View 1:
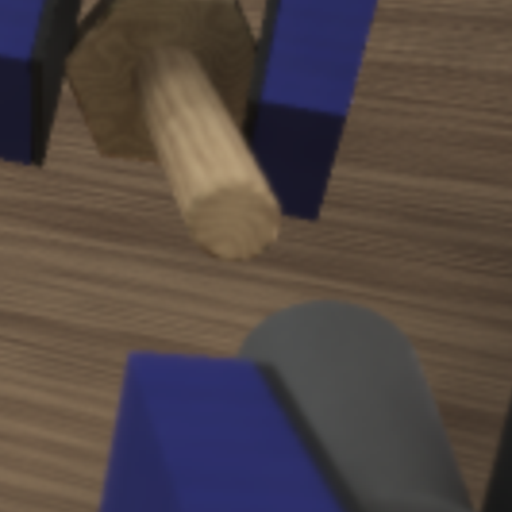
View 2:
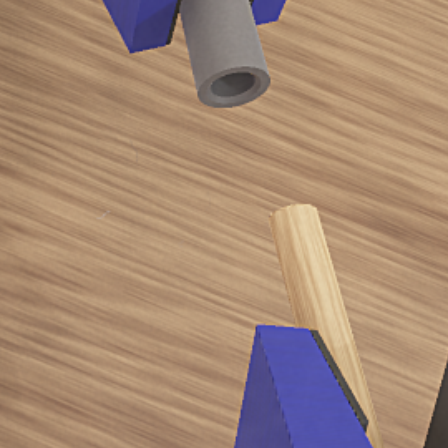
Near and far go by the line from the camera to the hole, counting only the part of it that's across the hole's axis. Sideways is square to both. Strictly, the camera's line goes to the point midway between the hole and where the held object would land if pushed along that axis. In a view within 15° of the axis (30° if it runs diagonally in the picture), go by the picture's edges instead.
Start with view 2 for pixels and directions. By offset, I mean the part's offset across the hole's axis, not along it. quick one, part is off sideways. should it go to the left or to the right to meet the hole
to the left
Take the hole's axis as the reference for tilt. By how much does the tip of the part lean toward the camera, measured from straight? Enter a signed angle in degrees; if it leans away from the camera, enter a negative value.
6°
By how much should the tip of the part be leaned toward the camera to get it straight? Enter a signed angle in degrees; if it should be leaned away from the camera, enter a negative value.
-6°
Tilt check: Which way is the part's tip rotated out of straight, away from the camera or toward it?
The tip is rotated 6° toward the camera.
